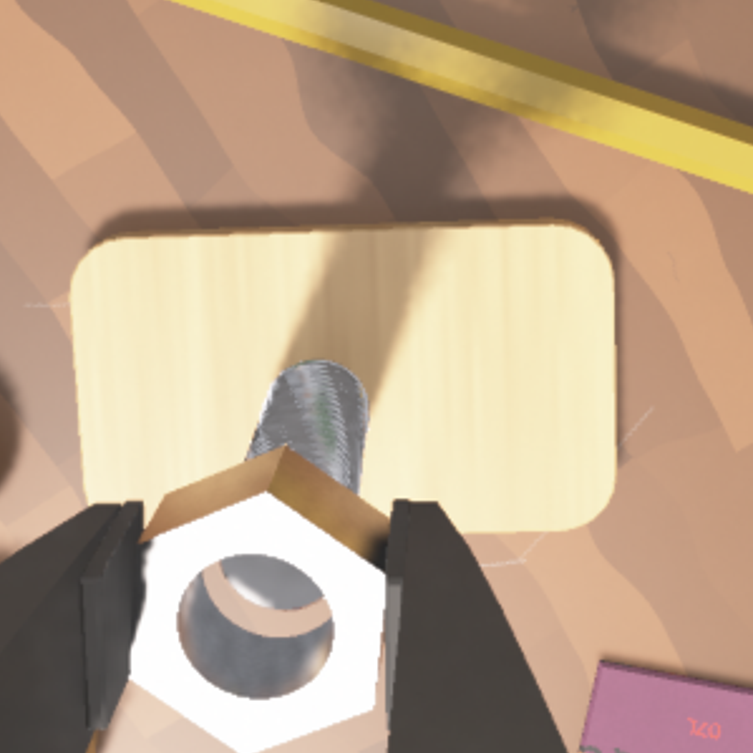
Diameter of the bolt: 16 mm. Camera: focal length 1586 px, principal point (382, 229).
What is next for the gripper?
Tilt the held nut's tail end 2° right and 4° towards the camera, pivoting on its leading end. Move the held nut 0.8 mm away from the camera. Then guide it straight on.
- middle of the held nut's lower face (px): (275, 569)
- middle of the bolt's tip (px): (282, 550)
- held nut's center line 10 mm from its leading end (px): (260, 611)
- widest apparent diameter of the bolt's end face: 125 px
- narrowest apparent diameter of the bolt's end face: 118 px
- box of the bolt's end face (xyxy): [219, 490, 344, 609]
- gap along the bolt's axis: 7.6 mm
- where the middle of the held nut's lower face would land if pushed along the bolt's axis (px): (281, 543)
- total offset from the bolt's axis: 0.8 mm
